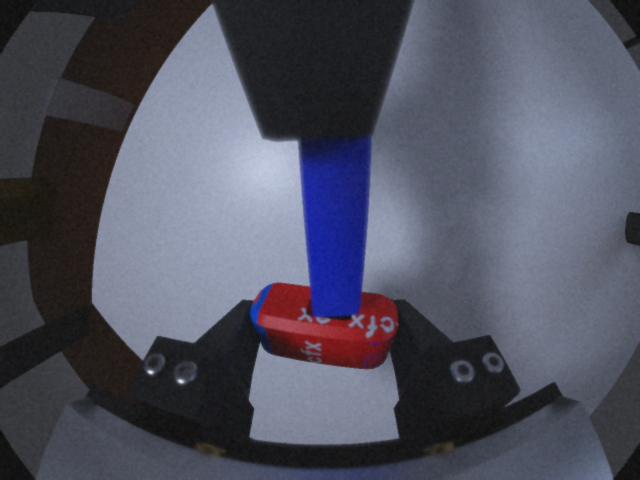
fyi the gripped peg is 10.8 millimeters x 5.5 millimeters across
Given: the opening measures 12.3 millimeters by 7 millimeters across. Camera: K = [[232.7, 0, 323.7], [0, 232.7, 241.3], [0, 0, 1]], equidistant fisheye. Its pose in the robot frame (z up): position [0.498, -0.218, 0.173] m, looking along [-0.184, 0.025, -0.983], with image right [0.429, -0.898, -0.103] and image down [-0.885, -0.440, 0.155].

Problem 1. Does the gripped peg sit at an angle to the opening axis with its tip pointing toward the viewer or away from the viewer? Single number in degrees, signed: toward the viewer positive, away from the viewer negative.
-1
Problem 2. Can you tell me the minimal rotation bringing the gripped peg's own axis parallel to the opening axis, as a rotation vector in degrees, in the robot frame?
[0, 1, -1]
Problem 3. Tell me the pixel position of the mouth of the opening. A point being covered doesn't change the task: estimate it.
[329, 308]
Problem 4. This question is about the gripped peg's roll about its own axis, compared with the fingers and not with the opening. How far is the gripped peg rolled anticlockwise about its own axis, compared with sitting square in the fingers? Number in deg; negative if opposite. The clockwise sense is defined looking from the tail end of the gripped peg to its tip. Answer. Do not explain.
2
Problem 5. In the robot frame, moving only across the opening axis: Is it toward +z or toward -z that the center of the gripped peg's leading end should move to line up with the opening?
-z
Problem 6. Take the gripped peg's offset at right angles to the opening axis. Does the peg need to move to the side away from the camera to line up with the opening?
Yes
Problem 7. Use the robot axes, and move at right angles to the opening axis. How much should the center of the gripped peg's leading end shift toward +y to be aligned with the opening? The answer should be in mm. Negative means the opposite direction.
2
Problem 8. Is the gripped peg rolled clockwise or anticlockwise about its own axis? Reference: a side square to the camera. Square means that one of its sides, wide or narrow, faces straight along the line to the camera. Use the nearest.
Anticlockwise
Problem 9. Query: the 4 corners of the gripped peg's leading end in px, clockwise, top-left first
[315, 302], [354, 300], [357, 314], [315, 316]
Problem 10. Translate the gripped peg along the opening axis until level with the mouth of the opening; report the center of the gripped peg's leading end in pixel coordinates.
[335, 322]
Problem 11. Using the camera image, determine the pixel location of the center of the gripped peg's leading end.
[335, 308]
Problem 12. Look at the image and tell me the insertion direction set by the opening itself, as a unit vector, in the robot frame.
[-0.84, -0.37, -0.39]
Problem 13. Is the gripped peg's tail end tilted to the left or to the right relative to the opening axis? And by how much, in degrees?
1° left
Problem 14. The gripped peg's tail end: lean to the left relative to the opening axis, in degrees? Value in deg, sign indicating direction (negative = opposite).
1
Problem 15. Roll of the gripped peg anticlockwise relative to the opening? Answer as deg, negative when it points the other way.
13
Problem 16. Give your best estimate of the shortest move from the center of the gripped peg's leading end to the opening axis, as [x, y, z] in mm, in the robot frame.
[0.9, 2.4, -4.1]
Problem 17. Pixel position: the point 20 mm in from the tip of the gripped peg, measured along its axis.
[335, 237]
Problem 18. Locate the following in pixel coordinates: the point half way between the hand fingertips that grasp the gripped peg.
[318, 134]
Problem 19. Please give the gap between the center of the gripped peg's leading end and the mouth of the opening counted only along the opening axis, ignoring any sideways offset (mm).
5
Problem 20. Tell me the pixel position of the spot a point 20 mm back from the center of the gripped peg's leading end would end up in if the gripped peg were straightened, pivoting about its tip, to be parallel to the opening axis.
[337, 236]
